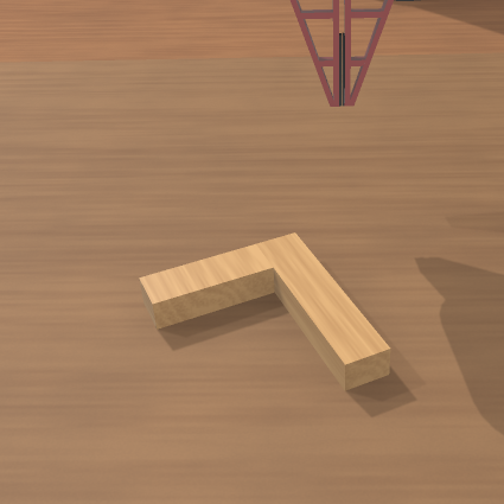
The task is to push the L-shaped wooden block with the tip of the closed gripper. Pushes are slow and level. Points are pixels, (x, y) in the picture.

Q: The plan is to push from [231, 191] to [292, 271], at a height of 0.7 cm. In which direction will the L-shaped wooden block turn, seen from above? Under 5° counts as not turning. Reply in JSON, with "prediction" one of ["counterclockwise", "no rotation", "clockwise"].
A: {"prediction": "clockwise"}
